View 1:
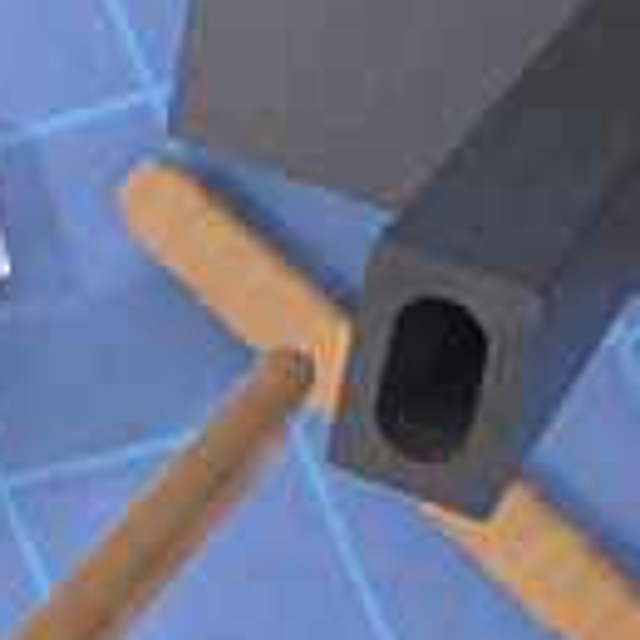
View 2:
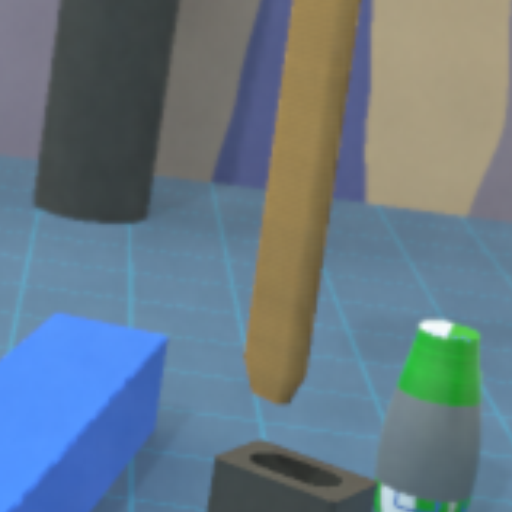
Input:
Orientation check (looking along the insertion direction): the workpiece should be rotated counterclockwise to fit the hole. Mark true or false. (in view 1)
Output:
True
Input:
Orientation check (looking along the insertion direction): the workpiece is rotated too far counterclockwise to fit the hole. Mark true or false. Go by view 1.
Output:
False
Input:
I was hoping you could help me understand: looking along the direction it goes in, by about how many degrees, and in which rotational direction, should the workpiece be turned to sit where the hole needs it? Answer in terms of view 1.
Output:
16° counterclockwise
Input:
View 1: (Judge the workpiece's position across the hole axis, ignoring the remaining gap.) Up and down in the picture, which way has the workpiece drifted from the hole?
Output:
Up
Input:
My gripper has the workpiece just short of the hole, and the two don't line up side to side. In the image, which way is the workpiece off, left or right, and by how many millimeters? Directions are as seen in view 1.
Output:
Left, 6.3 mm
